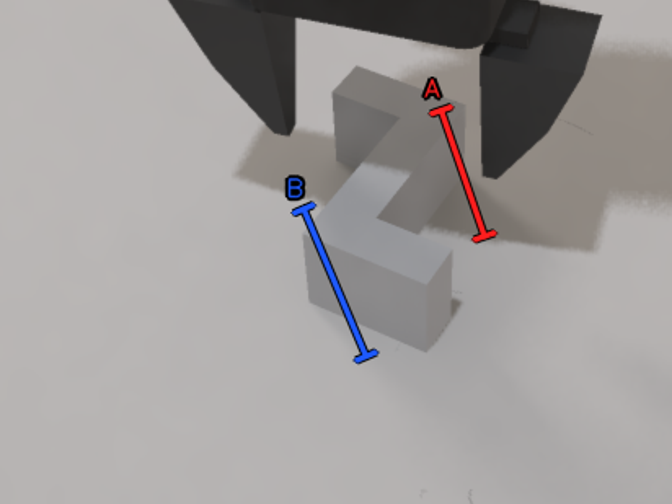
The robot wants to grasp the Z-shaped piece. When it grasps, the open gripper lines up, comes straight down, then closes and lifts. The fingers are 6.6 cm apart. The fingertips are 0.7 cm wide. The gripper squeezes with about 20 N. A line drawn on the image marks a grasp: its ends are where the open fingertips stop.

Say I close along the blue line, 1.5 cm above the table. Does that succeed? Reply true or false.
false
